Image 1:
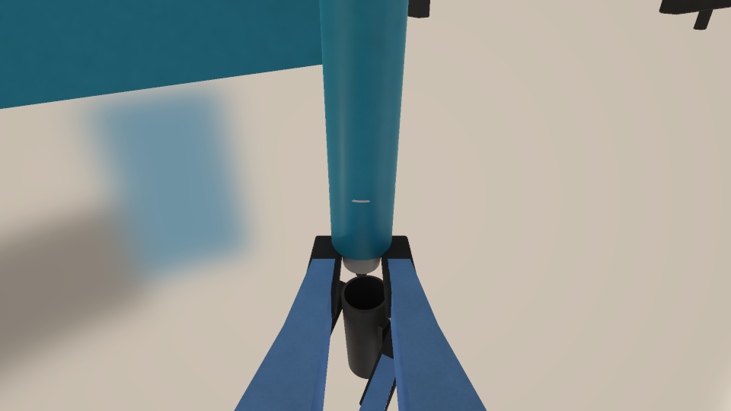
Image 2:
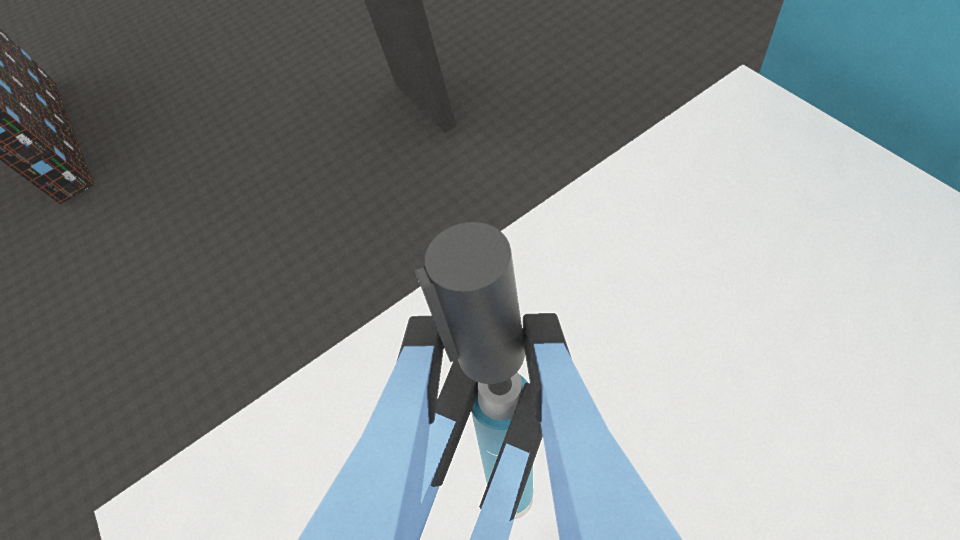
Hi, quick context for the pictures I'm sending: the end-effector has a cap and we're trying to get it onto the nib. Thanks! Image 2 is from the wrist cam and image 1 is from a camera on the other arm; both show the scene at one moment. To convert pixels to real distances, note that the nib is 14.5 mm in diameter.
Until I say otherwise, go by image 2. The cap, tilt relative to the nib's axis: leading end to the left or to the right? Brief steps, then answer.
Leading end at [491, 353]
30 mm back along its center line: [476, 291]
If it were straight, that would be at [484, 289]
The difference has a component of 7.8 px to the left
At about 4.37 px/mm, that's 7.8 / 4.37 = 1.8 mm
Its back end leans asin(1.8 / 30) = 3° that way, so its leading end points to the right
Final answer: right
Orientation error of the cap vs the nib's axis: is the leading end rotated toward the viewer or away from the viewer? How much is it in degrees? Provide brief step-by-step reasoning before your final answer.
Leading end at [491, 353]
30 mm back along its center line: [476, 291]
If it were straight, that would be at [484, 289]
The difference has a component of 0.1 px toward the viewer
At about 3.58 px/mm, that's 0.1 / 3.58 = 0.0 mm
Its back end leans asin(0.0 / 30) = 0° that way
Final answer: 0°
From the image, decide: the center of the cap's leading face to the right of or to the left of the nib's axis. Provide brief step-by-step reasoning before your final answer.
Leading end at [491, 353], nib at [498, 373]
Gap along the axis ≈ 11.1 mm
Pushed straight on, it lands at [493, 371]
Its miss has a component of 4.8 px to the left
Scale that way ≈ 3.49 px/mm
Offset = 4.8 / 3.49 = 1.4 mm
Final answer: left
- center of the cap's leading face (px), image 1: [365, 292]
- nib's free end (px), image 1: [361, 272]
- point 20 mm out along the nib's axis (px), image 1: [360, 307]
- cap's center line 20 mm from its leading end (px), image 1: [367, 325]
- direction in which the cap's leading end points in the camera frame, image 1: [-0.03, -0.80, -0.59]
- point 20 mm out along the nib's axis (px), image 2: [495, 338]
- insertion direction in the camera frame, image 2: [0.06, 0.62, 0.78]
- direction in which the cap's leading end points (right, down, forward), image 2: [0.12, 0.61, 0.78]
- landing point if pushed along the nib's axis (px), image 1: [365, 272]
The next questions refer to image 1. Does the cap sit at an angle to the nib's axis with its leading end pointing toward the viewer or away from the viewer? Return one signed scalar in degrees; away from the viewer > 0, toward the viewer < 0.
+2
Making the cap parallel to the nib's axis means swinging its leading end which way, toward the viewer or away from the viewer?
toward
